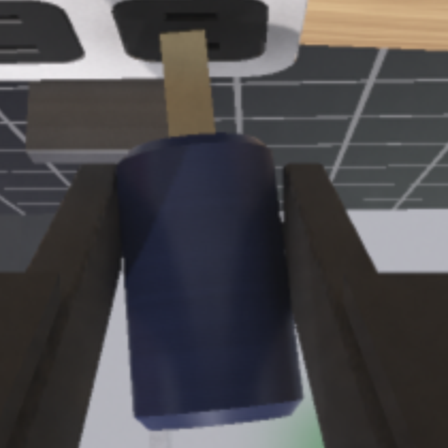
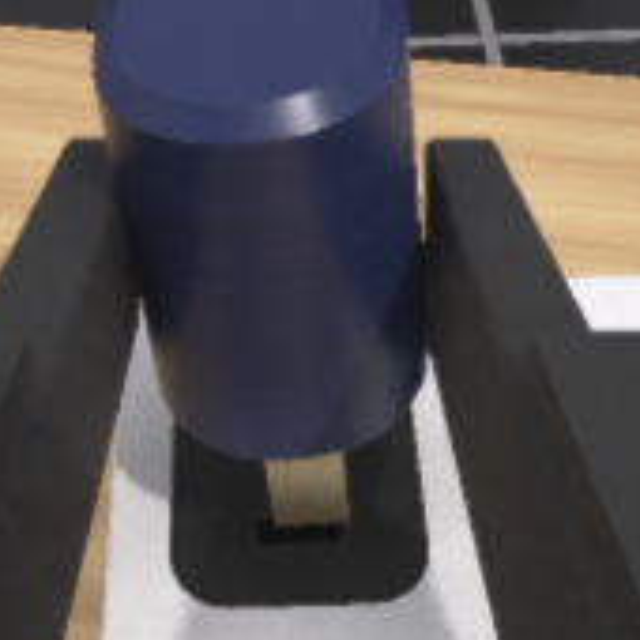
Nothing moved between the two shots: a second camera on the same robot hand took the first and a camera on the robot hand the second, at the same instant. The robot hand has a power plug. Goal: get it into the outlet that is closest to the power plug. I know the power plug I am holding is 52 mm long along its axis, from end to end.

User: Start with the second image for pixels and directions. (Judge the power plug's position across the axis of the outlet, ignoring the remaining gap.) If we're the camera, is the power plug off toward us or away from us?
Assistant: toward us
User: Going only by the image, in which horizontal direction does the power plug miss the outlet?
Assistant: Rightward
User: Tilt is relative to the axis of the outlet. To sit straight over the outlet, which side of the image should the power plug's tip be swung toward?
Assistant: Left
